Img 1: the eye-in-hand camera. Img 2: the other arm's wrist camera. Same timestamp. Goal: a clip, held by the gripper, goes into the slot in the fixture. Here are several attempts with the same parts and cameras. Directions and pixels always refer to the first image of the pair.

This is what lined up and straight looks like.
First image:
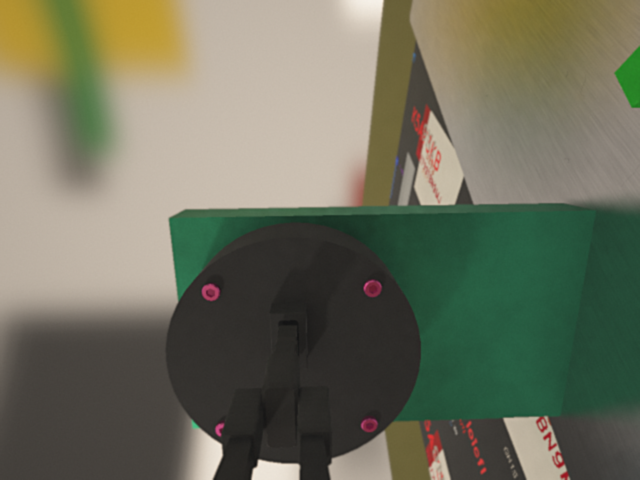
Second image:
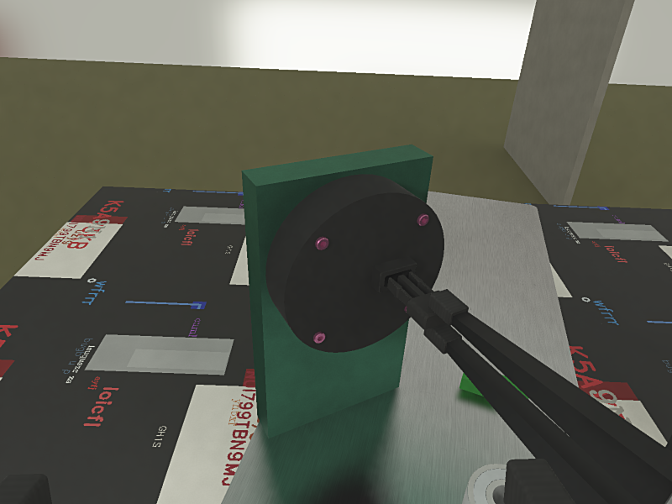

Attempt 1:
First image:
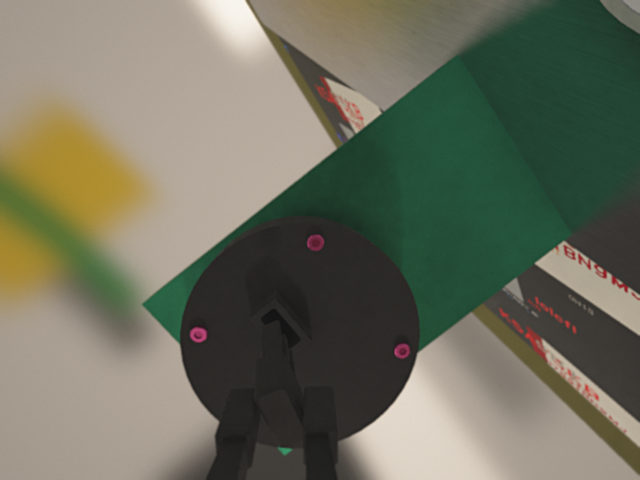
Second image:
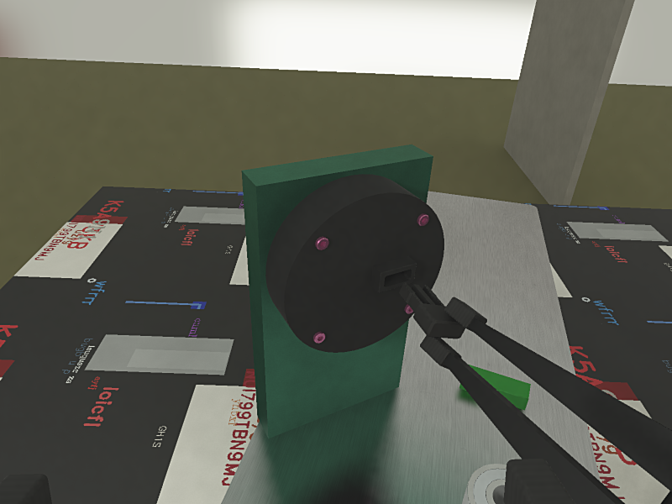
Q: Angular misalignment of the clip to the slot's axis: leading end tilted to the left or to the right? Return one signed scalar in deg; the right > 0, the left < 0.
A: -5
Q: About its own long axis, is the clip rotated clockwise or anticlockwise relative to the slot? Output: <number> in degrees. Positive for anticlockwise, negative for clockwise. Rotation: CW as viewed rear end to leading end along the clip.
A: -18
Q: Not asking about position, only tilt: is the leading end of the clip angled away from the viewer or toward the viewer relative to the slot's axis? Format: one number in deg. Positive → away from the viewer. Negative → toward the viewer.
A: -8
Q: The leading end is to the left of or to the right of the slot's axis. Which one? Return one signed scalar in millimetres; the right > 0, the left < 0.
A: -1.1
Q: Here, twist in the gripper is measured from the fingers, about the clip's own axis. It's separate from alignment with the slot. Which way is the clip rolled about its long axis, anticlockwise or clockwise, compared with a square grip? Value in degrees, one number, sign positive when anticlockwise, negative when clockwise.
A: 18
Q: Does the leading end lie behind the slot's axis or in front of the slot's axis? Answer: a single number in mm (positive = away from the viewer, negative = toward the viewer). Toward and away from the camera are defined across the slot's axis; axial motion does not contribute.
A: -1.2

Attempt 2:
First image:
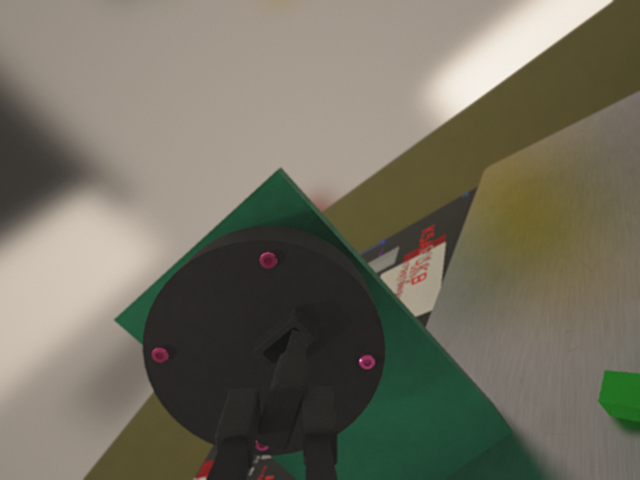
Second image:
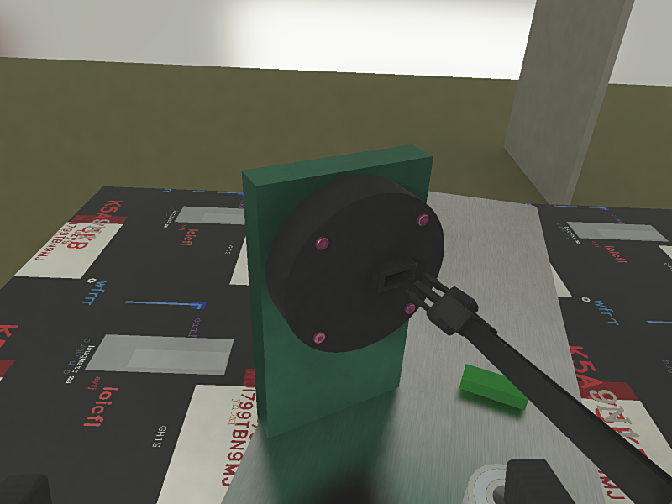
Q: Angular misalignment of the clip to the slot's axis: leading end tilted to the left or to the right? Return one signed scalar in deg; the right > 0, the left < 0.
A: 5
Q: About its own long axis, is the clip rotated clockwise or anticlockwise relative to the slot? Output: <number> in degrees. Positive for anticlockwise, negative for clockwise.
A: 31
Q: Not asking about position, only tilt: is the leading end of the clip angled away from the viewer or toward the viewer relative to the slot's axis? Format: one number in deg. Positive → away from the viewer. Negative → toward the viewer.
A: 4
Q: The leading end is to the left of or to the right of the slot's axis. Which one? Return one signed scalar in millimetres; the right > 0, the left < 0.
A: 4.2
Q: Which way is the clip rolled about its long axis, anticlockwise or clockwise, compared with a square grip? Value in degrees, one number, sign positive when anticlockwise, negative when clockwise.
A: -18
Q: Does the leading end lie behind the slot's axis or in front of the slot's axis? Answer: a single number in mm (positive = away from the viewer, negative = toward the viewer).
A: -4.3

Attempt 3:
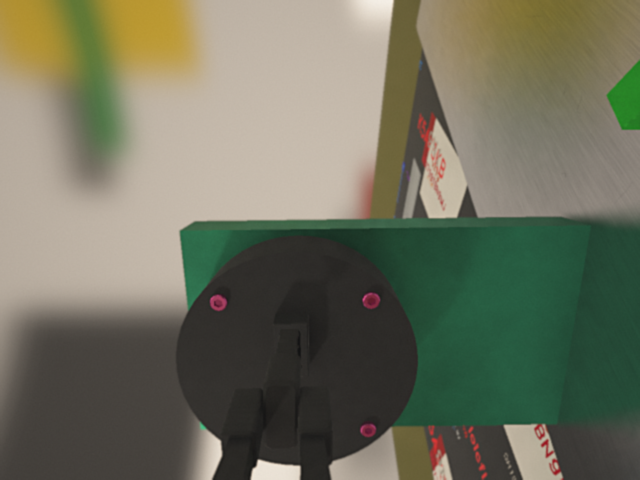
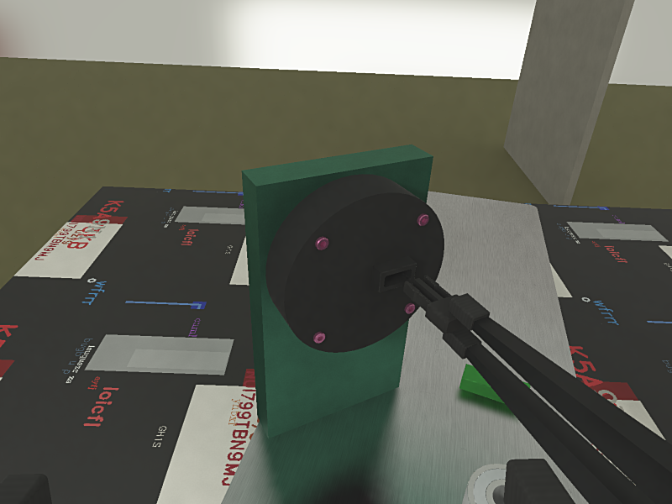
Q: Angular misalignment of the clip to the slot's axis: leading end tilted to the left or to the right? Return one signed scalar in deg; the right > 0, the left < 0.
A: -1
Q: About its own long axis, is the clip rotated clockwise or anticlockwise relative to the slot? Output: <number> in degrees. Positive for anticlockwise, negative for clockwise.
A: -2
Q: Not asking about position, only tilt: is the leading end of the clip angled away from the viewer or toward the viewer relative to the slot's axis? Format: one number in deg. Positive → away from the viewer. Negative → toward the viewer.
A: 3
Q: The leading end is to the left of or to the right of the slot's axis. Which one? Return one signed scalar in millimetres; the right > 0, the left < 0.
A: -0.9
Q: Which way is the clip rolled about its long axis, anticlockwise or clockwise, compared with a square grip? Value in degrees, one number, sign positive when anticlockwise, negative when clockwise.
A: -2
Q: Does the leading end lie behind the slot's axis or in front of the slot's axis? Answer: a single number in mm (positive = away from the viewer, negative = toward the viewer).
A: -5.8

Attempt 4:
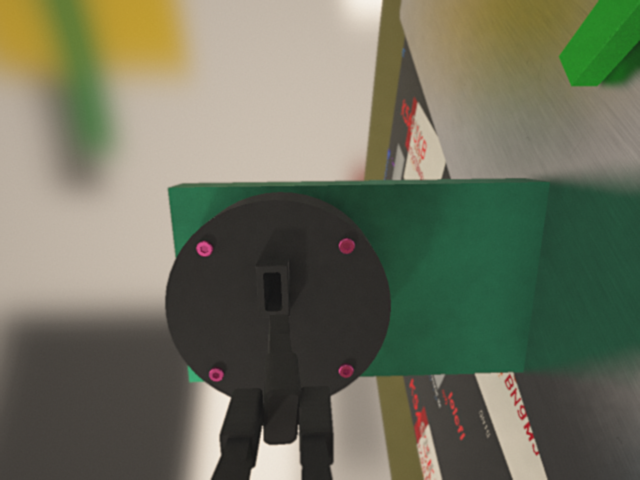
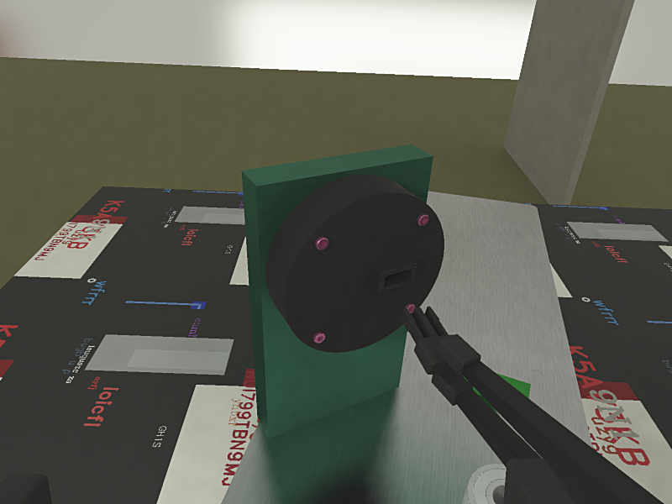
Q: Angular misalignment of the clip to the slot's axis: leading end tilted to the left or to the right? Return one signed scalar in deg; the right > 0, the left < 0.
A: -8
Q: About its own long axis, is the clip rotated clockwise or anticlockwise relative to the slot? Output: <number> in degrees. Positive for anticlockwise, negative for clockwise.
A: -5
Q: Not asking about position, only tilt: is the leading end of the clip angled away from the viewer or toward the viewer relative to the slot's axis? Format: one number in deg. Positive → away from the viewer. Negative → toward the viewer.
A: -8
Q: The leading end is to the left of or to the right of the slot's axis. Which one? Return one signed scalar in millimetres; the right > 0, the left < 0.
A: 5.2
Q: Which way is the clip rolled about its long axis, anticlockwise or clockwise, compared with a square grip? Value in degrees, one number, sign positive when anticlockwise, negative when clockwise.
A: -6
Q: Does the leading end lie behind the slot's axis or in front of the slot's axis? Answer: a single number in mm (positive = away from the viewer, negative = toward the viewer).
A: 4.0

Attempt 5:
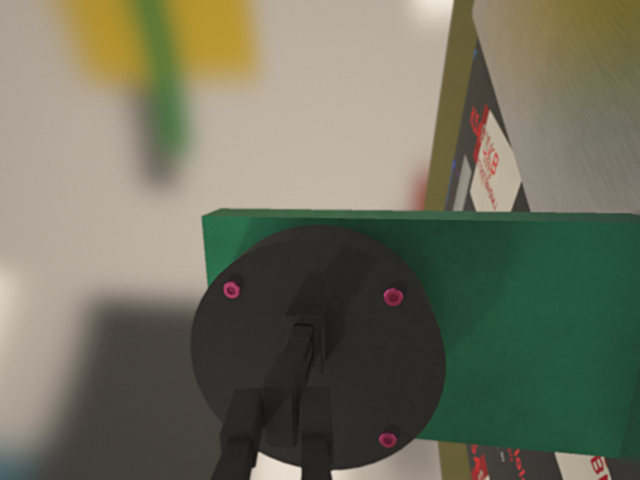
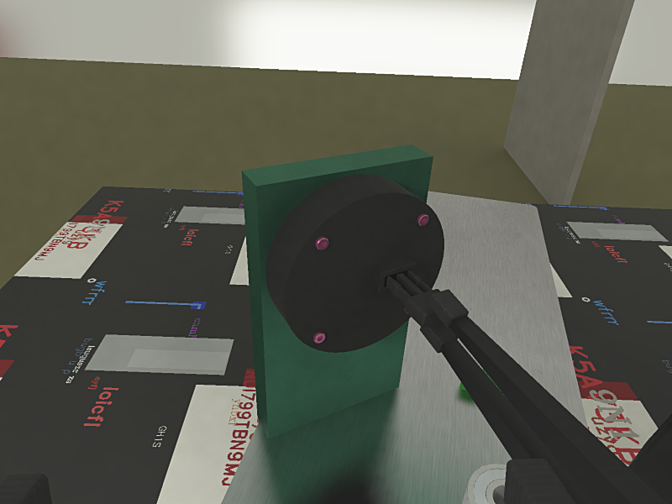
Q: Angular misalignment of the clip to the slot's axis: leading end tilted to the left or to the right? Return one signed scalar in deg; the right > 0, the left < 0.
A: 0
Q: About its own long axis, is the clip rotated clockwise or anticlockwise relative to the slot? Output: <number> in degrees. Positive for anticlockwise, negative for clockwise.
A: 0
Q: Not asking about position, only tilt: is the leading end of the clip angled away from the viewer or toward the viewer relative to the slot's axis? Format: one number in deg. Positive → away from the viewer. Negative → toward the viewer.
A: 0
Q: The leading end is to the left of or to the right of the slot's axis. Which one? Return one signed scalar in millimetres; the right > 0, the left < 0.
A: -0.1
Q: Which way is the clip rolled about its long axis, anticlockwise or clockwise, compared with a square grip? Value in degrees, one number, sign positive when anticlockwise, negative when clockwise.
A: 0
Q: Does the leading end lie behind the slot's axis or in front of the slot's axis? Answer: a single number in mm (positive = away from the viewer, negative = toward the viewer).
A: -0.2
